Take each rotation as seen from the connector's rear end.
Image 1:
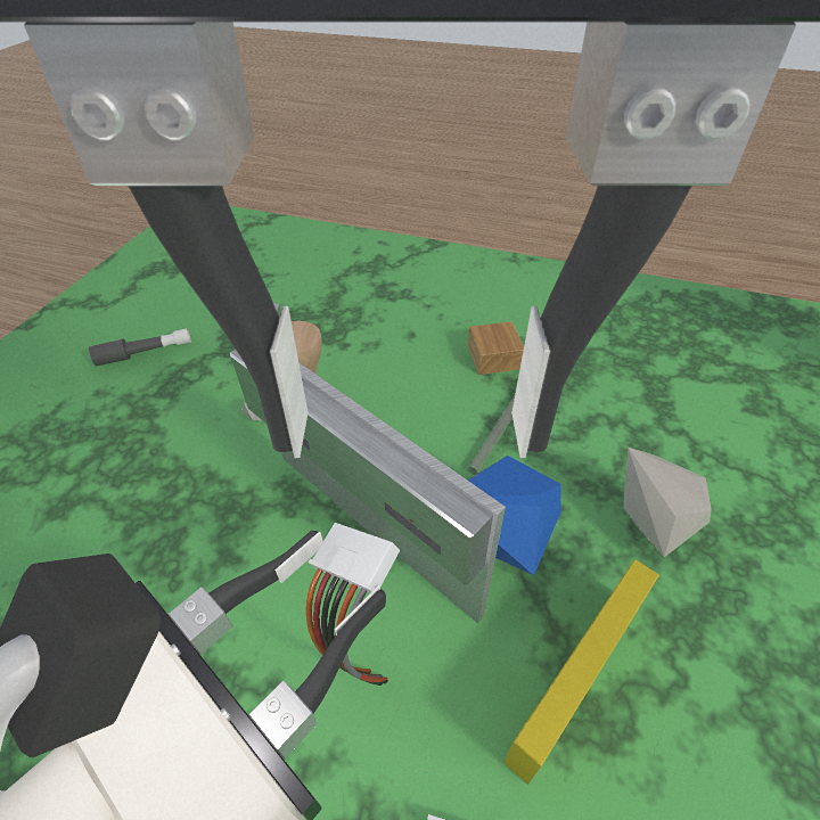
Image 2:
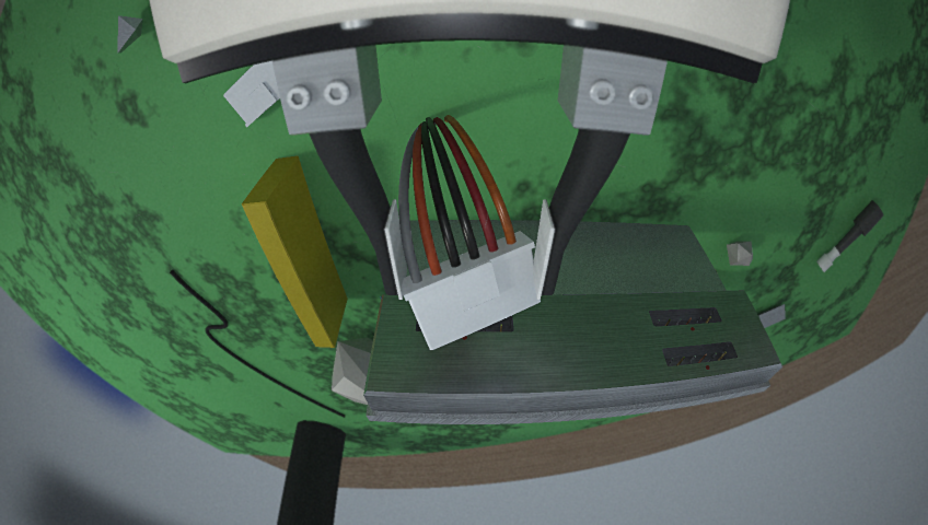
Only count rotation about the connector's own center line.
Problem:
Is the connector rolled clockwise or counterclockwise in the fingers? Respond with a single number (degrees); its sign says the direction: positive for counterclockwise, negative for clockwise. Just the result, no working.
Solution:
21
